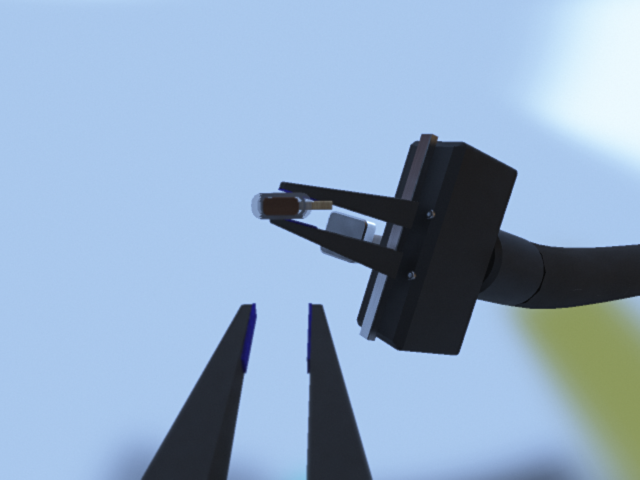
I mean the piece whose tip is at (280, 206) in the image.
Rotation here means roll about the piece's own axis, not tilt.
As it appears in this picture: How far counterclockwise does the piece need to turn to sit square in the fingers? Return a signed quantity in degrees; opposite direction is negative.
-17.1
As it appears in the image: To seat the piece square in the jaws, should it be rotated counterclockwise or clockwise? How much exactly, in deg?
Clockwise, 17.1°
